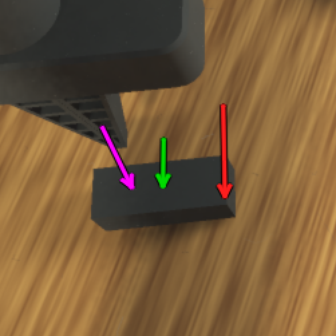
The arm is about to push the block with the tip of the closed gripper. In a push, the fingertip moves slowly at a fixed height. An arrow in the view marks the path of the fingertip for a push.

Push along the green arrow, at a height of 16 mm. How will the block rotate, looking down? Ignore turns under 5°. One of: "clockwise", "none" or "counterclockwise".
none
